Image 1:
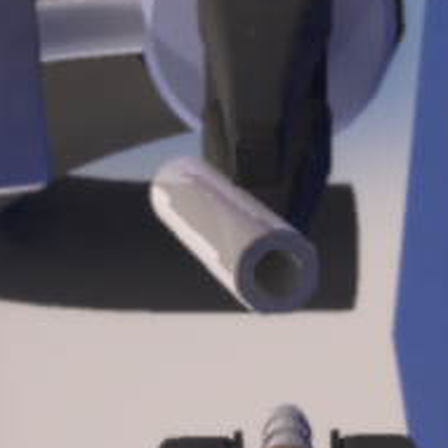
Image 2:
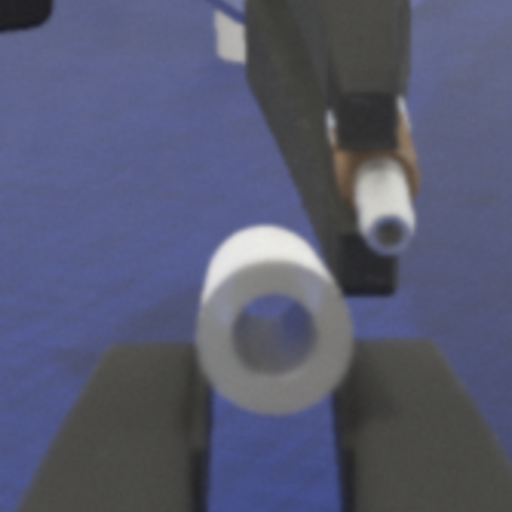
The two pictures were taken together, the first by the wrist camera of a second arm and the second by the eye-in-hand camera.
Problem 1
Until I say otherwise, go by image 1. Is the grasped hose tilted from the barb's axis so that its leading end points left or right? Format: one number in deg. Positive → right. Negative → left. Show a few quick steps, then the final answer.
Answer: Leading end at (277, 274)
30 mm back along its center line: (214, 216)
If it were straight, that would be at (277, 210)
The difference has a component of 63.6 px left
At about 7.54 px/mm, that's 63.6 / 7.54 = 8.4 mm
Its back end leans asin(8.4 / 30) = 16° that way, so its leading end points right
=> 16
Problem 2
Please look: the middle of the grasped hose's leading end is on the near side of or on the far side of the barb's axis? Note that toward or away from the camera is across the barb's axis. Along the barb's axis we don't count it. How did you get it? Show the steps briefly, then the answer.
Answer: Image 1: leading end at (277, 274), barb at (286, 422)
Image 2: leading end at (265, 284), barb at (389, 234)
Let g be the gap along the axis, d the offset away from image 1's camera, and s the offset to the right in image 1
s ≈ -0.9 mm
In image 1 it looks 17.0 mm out along the axis: 0.37 g - 0.93 d - 0.01 s = 17.0
In image 2 it looks 2.3 mm out along the axis: 0.34 g + 0.17 d + 0.93 s = 2.3
Solving: g = 15.3 mm, d = -12.2 mm
=> Near side
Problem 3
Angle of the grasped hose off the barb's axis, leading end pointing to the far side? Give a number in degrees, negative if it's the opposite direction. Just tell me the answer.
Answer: -1
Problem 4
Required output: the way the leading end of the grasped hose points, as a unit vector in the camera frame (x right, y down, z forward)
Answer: [0.31, 0.37, -0.88]
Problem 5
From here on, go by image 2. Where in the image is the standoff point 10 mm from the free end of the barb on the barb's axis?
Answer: (396, 270)
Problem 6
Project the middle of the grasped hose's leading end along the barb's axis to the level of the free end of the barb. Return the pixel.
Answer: (264, 228)
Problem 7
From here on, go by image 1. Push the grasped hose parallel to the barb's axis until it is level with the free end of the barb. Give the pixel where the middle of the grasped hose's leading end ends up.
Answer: (277, 315)
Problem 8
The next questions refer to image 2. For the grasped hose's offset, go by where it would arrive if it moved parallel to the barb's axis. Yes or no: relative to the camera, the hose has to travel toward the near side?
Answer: No
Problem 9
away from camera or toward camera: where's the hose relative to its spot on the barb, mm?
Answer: toward camera, 1.9 mm
